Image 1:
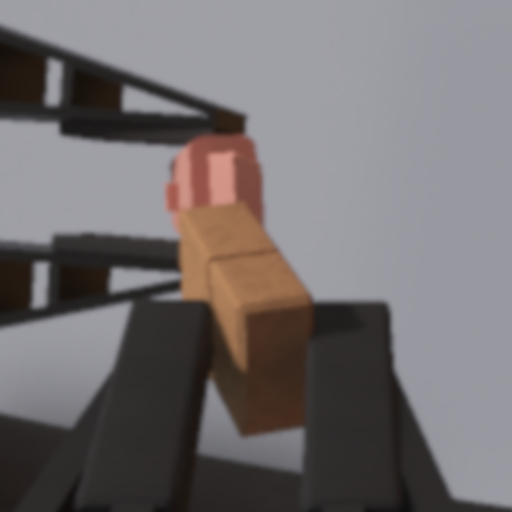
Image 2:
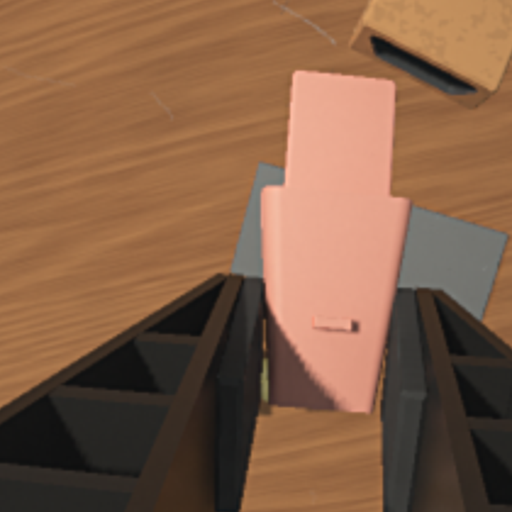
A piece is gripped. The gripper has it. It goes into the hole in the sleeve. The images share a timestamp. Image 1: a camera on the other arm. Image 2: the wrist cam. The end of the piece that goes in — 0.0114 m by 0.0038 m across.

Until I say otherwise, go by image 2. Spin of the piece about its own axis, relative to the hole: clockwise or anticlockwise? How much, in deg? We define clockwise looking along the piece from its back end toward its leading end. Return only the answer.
Anticlockwise, 3 degrees
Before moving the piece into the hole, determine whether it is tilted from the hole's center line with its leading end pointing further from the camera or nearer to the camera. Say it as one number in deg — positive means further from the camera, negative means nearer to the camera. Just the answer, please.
-3
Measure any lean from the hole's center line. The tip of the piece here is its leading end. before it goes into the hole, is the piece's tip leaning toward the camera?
yes
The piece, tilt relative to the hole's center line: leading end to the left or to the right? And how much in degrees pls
Left, 21 degrees
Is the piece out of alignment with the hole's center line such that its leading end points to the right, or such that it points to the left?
Left
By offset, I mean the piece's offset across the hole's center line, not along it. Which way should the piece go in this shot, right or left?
It should go right.
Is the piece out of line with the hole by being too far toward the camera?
No
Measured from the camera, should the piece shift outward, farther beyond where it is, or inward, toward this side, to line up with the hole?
Inward
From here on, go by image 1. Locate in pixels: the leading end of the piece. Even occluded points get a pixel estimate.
(249, 199)
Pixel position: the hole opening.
(214, 264)
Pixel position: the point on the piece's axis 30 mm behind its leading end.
(199, 195)
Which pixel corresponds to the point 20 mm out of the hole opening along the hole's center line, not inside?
(176, 202)
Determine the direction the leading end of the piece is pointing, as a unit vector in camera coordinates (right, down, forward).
[0.28, 0.05, -0.96]
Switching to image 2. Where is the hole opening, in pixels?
(420, 68)
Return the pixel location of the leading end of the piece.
(343, 80)
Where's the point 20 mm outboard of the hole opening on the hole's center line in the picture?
(344, 234)
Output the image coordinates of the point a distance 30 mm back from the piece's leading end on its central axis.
(324, 353)
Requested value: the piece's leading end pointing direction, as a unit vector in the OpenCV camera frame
[0.08, -1.00, 0.05]
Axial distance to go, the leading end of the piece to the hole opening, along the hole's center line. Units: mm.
3.1 mm
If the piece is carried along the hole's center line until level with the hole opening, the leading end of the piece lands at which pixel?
(354, 56)
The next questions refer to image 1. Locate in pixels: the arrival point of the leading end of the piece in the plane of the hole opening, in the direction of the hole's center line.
(256, 209)
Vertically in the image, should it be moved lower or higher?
Lower
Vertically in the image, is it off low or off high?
High
